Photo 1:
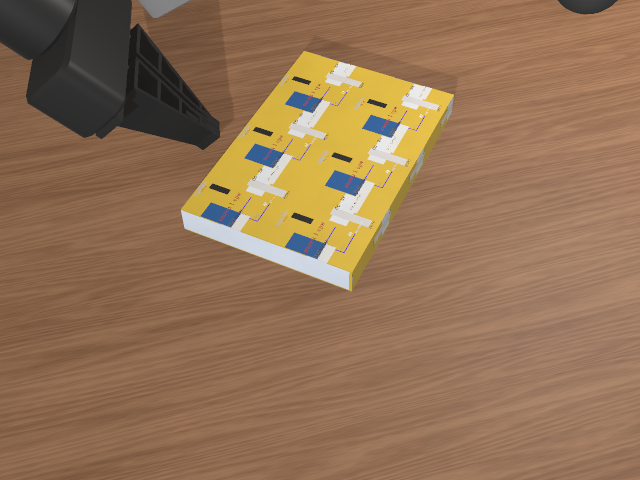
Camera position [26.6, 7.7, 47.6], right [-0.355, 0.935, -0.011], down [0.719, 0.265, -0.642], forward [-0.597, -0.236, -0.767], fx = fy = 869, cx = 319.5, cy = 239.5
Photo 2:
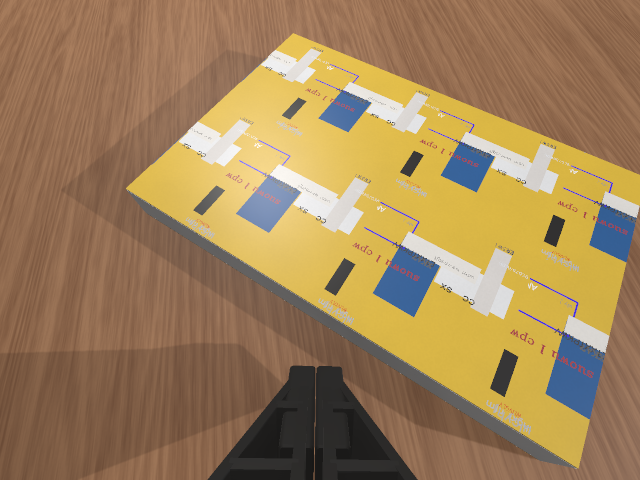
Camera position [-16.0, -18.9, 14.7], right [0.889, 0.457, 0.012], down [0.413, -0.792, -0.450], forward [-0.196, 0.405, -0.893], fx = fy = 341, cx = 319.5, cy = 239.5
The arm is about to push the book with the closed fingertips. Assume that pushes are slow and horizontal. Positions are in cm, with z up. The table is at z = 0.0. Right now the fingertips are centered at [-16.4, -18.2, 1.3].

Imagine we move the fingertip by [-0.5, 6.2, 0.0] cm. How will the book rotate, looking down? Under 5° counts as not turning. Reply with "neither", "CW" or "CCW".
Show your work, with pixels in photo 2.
The push goes from [315, 389] to [371, 245].
In photo 2, it goes mostly up.
The center of mass is at [386, 196].
The push's line passes through the center of mass.
Pushing up, through the center of mass, slides it with almost no turn.
Answer: neither
